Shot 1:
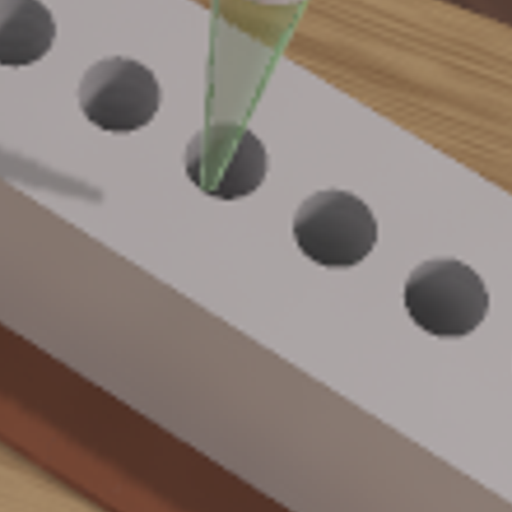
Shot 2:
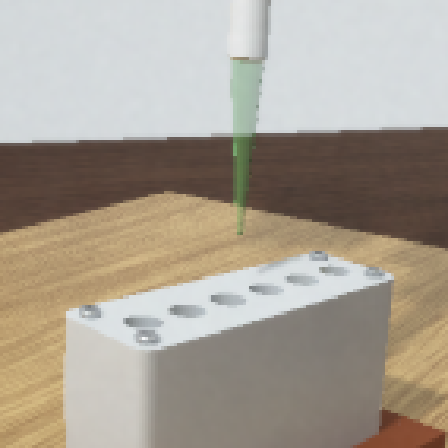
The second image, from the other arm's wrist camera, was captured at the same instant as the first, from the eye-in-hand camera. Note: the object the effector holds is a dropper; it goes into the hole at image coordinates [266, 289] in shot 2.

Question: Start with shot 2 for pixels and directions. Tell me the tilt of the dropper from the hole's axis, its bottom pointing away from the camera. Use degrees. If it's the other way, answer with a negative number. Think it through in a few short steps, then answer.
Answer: If it were straight, the dropper would be seen about 75° from end-on
It's seen about 78° from end-on
Its tail end leans 78 - 75 = 3° away from the camera, so its bottom points toward the camera
Final answer: -3
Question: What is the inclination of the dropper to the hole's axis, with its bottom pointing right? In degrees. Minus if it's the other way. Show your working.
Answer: Bottom at (240, 234)
50 mm back along its center line: (248, 50)
If it were straight, that would be at (253, 50)
The difference has a component of 5.0 px left
At about 3.73 px/mm, that's 5.0 / 3.73 = 1.3 mm
Its tail end leans asin(1.3 / 50) = 1° that way, so its bottom points right
Final answer: 1
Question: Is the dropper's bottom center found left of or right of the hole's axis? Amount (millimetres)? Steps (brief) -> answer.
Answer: Bottom at (240, 234), hole at (266, 289)
Gap along the axis ≈ 13.5 mm
Pushed straight in, it lands at (237, 281)
Its miss has a component of 30.3 px left
Scale that way ≈ 3.64 px/mm
Offset = 30.3 / 3.64 = 8.3 mm
Final answer: Left, 8.3 mm
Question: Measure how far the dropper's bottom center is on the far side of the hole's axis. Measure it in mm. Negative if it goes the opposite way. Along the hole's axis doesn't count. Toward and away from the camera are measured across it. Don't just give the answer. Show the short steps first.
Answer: Shot 2: bottom at (240, 234), hole at (266, 289)
Shot 1: bottom at (208, 184), hole at (226, 160)
Let g be the gap along the axis, d the offset away from shot 2's camera, and s the offset to the right in shot 2
s ≈ -8.3 mm
In shot 2 it looks 14.5 mm out along the axis: 0.95 g + 0.31 d = 14.5
In shot 1 it looks -0.9 mm across the axis (right is positive): -0.88 d - 0.47 s = -0.9
Solving: g = 13.5 mm, d = 5.5 mm
Final answer: 5.5
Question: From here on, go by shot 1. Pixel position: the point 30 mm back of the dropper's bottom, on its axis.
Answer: (243, 52)
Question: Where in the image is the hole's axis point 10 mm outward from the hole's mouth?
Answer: (240, 122)
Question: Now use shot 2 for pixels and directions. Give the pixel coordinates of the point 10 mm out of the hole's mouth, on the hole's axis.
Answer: (269, 254)
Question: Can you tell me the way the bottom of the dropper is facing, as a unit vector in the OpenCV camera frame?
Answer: [-0.06, 0.99, 0.09]
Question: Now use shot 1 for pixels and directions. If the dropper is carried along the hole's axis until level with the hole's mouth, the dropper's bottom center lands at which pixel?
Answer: (191, 232)
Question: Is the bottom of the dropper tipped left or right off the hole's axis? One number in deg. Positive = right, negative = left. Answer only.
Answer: 2
